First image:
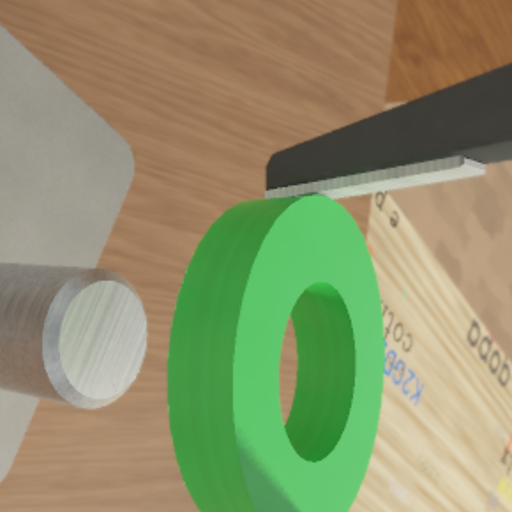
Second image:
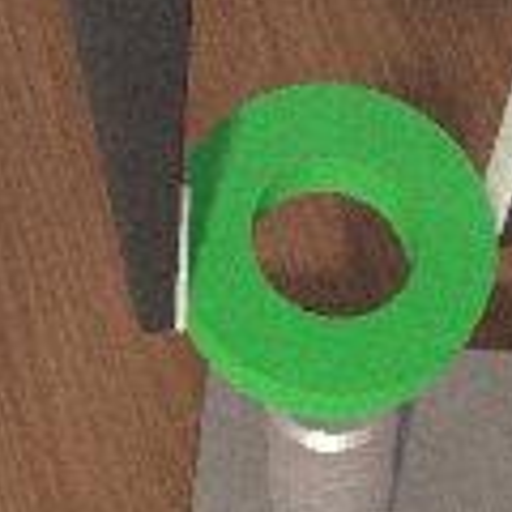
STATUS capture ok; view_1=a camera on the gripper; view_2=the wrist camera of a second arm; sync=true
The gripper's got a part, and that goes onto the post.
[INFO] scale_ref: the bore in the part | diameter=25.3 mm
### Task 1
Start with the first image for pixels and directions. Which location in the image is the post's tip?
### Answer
(105, 340)
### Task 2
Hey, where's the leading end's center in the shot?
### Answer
(258, 369)
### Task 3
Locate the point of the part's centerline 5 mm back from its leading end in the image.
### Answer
(289, 370)
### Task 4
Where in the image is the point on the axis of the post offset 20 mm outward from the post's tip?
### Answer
(190, 352)
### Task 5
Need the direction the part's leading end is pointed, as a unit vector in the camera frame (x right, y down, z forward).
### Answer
[-0.80, -0.05, 0.60]
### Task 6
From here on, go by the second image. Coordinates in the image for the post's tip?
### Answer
(332, 382)
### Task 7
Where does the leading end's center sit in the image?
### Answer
(327, 267)
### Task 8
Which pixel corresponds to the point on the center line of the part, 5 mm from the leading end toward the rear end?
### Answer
(331, 252)
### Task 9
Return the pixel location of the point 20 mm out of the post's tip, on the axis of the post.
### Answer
(333, 319)
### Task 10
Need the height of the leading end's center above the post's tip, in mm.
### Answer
34 mm
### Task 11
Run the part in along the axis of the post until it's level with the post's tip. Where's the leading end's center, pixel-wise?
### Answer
(326, 381)
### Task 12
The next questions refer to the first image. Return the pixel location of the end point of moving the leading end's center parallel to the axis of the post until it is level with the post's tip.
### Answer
(102, 345)
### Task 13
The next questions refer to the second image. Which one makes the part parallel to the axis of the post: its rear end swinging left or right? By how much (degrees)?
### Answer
Left, 7°
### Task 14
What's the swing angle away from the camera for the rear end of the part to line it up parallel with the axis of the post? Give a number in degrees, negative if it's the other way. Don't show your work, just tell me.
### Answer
+7
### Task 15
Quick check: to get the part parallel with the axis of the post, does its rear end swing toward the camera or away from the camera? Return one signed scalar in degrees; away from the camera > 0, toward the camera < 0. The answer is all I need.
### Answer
+7
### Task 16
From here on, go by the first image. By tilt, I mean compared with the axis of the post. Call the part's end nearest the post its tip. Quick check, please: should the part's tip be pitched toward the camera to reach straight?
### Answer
No
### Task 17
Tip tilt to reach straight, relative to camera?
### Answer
9° away from the camera.
